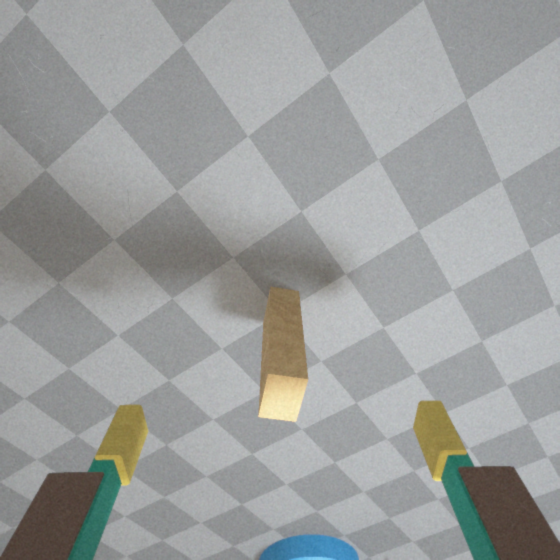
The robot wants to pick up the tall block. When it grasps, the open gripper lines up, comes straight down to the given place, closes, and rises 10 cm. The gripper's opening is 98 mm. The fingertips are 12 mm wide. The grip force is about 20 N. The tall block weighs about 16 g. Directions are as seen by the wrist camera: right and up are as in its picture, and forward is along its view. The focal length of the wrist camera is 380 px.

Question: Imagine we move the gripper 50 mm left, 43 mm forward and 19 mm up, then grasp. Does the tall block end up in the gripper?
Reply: No

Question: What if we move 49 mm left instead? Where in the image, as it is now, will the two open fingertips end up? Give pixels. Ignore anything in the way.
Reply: (10, 418) and (280, 414)

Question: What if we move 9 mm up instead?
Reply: (145, 393) and (415, 390)

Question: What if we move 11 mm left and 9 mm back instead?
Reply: (105, 427) and (392, 423)

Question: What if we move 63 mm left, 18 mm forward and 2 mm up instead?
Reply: (8, 396) and (246, 393)

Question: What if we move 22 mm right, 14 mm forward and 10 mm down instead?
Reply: (212, 430) and (457, 427)
